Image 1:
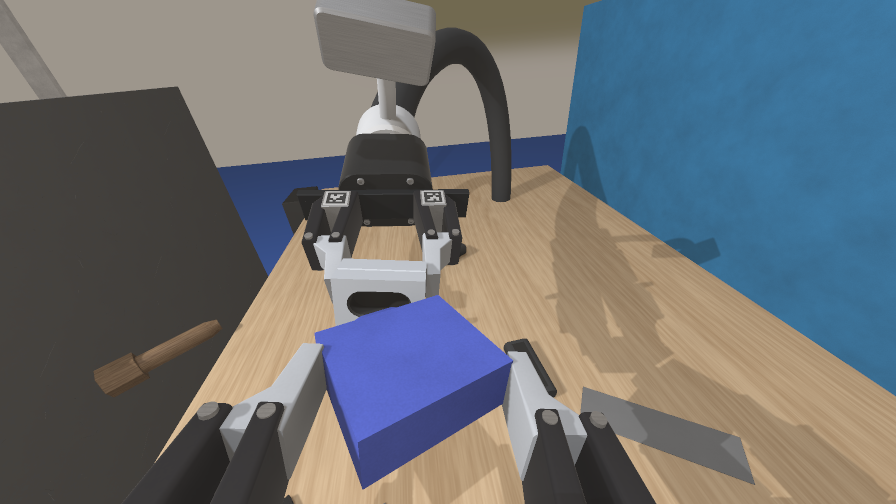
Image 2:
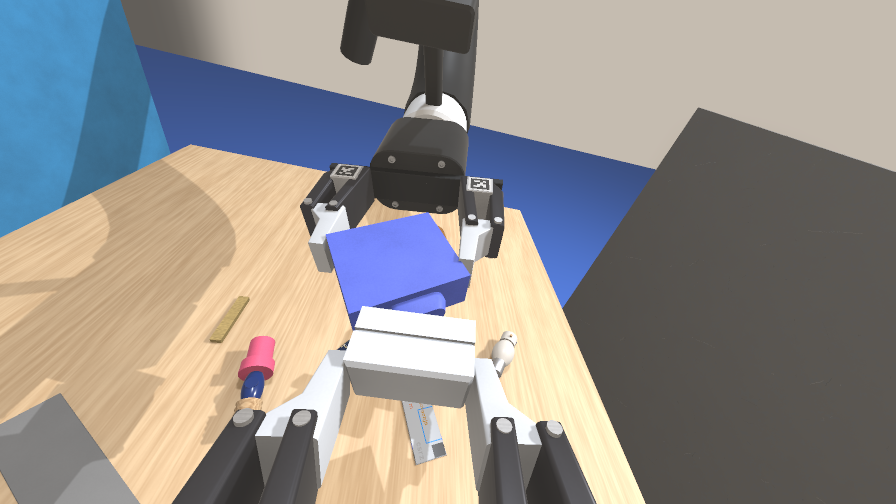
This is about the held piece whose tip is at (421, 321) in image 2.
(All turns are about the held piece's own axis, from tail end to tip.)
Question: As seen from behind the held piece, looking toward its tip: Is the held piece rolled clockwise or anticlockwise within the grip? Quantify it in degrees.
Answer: 3° anticlockwise
